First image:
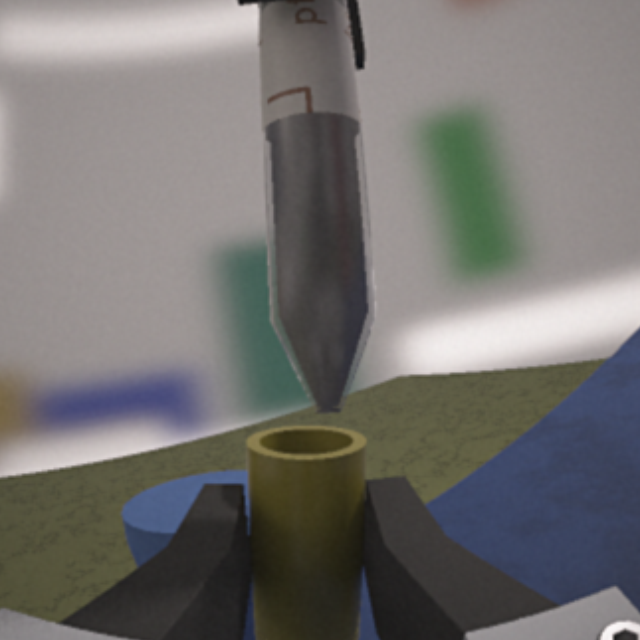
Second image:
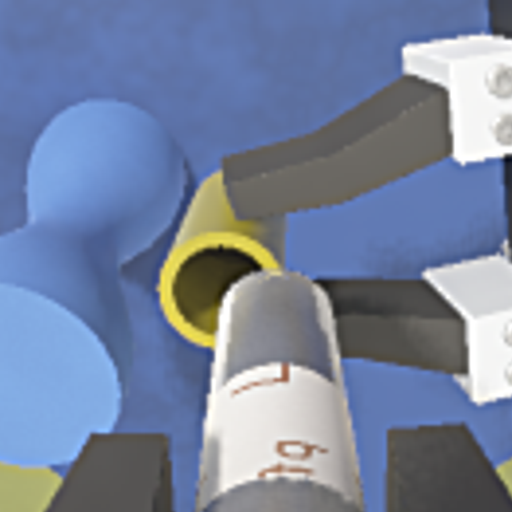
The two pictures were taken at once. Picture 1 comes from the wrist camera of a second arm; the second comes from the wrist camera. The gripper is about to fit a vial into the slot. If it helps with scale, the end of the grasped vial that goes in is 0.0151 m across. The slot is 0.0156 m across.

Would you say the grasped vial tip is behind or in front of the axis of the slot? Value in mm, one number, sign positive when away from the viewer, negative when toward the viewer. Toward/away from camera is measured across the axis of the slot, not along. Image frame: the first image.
-8.8
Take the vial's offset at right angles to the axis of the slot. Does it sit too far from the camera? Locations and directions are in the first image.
No.
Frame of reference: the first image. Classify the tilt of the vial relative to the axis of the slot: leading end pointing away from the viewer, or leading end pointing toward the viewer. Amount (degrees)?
Away, 1°
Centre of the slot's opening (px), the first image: (306, 440)
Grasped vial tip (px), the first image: (328, 410)
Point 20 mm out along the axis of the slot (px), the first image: (305, 321)
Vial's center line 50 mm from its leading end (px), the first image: (308, 81)
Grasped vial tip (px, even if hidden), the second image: (275, 283)
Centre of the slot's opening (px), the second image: (221, 291)
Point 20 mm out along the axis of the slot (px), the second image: (210, 342)
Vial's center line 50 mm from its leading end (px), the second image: (279, 471)
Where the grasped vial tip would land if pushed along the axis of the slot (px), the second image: (276, 267)
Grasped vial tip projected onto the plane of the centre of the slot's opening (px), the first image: (328, 456)
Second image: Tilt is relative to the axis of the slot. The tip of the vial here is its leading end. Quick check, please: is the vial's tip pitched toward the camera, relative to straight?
Yes
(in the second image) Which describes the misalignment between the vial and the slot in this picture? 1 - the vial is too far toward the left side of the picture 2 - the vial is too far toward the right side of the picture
2
